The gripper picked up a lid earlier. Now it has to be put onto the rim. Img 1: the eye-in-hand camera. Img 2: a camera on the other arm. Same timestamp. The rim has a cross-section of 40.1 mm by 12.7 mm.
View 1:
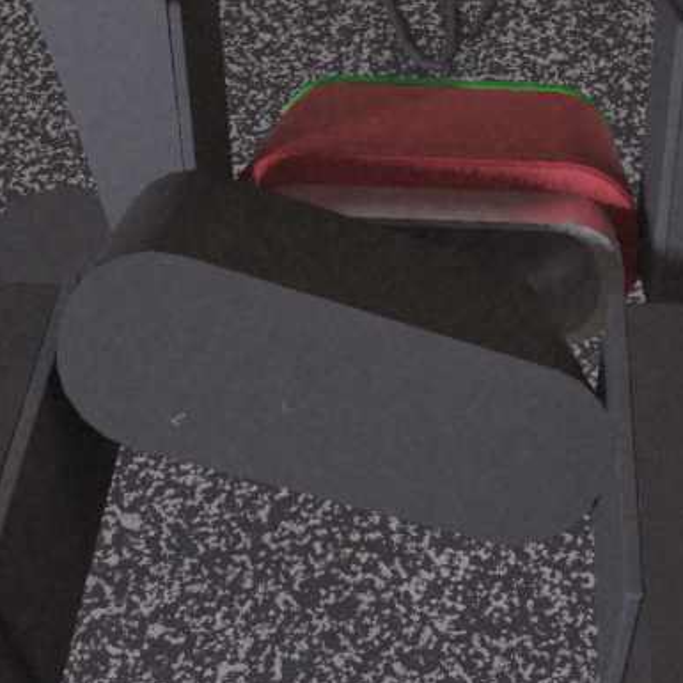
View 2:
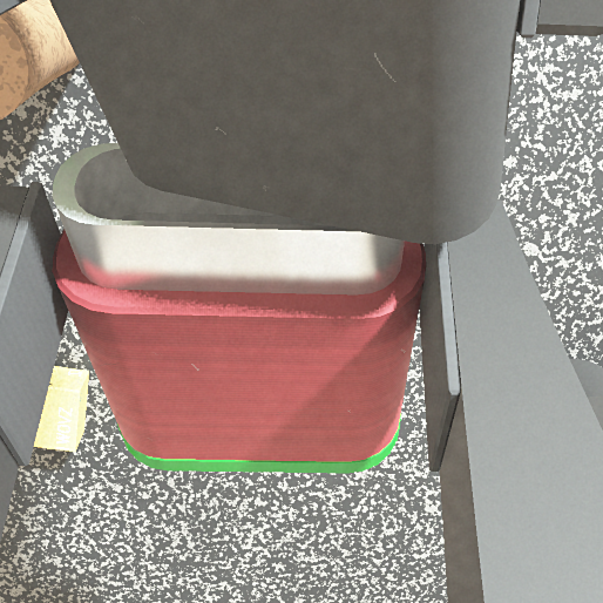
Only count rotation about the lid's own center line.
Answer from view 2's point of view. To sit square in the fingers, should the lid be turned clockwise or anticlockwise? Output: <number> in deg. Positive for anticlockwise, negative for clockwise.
+18
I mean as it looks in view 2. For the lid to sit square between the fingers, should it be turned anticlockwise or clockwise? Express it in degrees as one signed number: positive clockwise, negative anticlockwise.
-18
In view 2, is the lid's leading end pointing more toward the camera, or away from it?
away
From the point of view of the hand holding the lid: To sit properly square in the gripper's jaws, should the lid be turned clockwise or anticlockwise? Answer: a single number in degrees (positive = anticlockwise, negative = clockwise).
+18
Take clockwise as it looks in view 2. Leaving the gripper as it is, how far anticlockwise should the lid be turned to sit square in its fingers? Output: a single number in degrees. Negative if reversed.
+18
